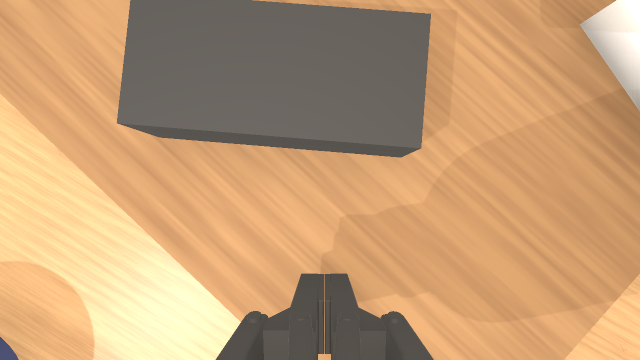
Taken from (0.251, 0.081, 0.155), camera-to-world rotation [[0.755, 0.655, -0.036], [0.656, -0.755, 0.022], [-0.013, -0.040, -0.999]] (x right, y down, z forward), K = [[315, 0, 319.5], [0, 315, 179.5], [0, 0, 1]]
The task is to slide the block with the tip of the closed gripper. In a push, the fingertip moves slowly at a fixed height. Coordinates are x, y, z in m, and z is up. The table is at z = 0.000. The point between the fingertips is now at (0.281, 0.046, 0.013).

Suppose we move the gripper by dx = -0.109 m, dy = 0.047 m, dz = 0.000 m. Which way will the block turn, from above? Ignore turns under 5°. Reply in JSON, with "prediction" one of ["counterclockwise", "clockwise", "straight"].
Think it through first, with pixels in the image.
The push goes from (324, 296) to (213, 61).
In the image, it goes mostly up.
The center of mass is at (279, 82).
The push's line passes left of the center of mass.
Pushing up, left of the center of mass, turns it clockwise.
Answer: {"prediction": "clockwise"}

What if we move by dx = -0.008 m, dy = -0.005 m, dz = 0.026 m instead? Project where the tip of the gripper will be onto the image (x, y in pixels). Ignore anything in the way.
(298, 315)

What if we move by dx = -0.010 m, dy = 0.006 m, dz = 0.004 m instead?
(315, 274)
